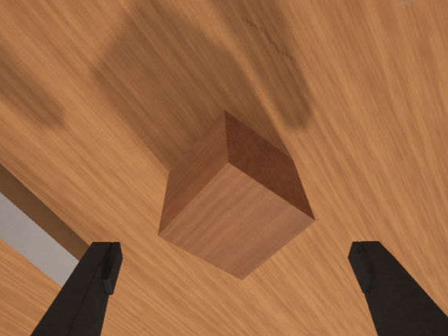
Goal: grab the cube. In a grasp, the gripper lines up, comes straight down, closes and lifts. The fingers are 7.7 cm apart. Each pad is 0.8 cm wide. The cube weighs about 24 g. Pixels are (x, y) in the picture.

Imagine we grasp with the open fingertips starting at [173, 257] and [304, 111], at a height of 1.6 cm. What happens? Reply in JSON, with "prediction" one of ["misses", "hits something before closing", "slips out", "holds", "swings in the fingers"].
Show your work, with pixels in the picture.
Way in: clear.
The fingers overlap it by 1.8 cm from their tips.
Width at the pads: 3.4 cm
Once gripped, the pads press on it head-on.
Weight: about 24 g
Center of mass: [232, 193], 0.0 cm horizontally from the middle of where it's gripped
The pads can hold that.
Answer: {"prediction": "holds"}
